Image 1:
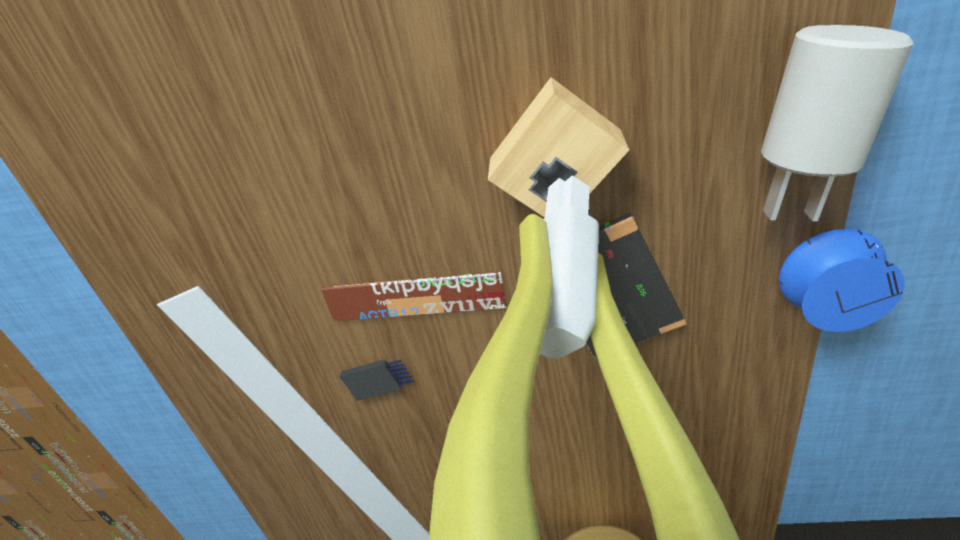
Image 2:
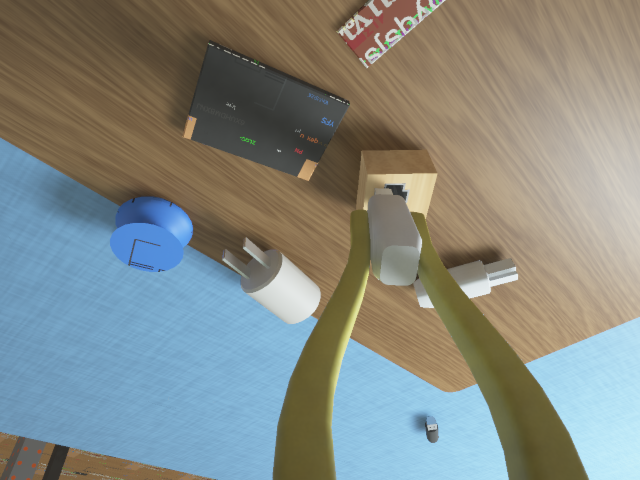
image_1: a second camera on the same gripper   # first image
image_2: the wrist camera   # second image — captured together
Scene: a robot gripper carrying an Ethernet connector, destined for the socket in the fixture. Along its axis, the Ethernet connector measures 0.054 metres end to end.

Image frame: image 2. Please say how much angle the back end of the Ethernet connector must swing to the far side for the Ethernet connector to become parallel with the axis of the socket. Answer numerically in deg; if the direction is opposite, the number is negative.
+19
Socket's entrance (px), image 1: (552, 181)
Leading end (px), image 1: (568, 191)
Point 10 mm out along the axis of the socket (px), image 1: (554, 195)
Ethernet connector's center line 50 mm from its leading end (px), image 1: (556, 331)
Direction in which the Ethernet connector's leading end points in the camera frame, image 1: [0.16, -0.78, 0.60]
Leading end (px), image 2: (381, 201)
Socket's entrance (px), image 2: (392, 196)
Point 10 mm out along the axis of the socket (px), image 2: (397, 212)
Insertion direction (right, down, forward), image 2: [-0.06, -0.70, 0.72]
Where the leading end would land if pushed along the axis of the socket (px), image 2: (380, 198)
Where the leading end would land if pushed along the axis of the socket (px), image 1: (567, 188)
